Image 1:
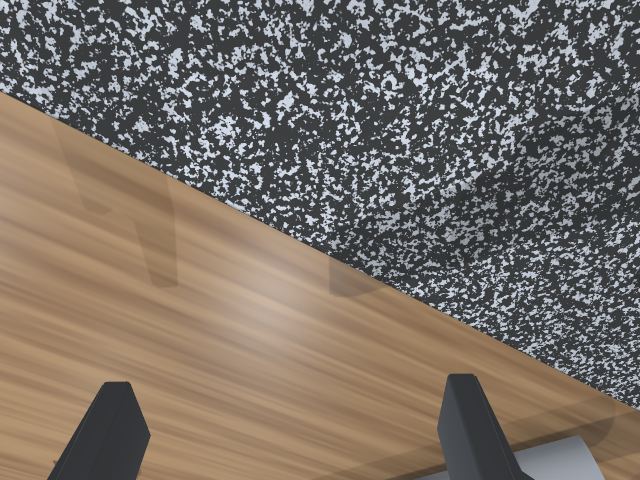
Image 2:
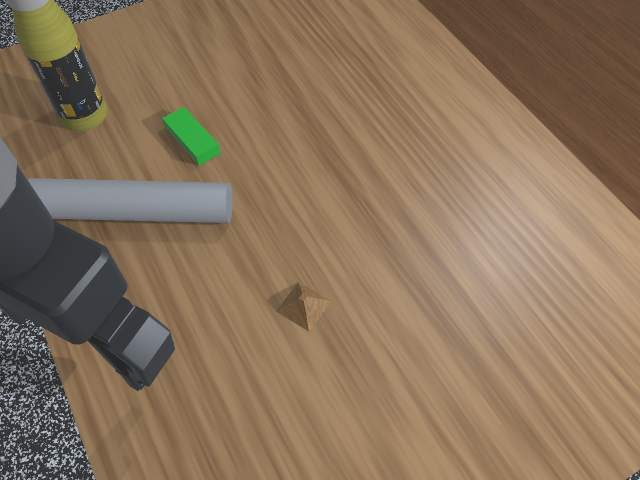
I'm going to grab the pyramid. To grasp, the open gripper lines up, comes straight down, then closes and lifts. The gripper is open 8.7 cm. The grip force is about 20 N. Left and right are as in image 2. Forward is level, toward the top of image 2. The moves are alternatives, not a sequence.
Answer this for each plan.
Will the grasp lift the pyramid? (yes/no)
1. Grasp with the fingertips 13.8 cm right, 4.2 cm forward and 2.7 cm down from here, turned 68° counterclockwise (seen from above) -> no
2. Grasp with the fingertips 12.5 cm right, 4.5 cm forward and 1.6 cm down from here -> no
